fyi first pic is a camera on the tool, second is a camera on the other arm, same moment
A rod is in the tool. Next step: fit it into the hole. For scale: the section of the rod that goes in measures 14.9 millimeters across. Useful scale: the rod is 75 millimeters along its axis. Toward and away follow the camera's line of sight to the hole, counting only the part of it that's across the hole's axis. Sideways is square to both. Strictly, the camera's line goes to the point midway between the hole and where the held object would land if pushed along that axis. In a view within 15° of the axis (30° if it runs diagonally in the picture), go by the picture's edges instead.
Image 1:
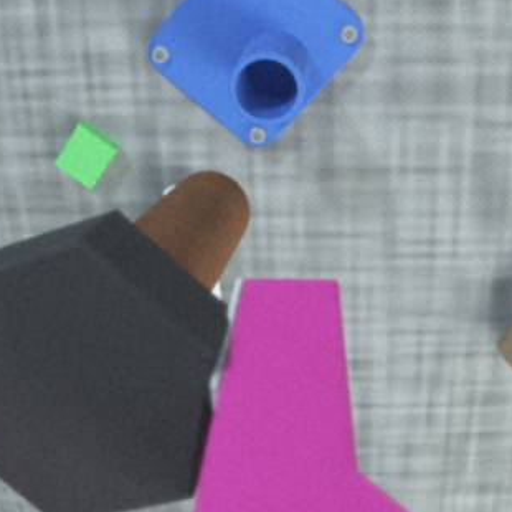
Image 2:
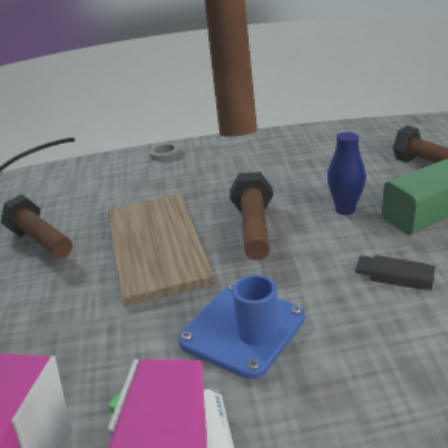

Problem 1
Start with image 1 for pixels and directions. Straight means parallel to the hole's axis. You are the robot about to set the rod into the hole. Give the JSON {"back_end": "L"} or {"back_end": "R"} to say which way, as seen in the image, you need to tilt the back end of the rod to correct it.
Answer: {"back_end": "R"}

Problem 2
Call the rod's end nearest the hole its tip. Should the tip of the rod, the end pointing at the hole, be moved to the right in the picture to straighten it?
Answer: No

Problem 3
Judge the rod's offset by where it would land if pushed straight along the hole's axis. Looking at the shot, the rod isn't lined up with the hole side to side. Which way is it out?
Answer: Left

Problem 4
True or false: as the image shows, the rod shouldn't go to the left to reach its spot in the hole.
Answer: True

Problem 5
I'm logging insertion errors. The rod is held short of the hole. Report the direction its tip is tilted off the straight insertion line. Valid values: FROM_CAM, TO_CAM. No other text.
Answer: FROM_CAM
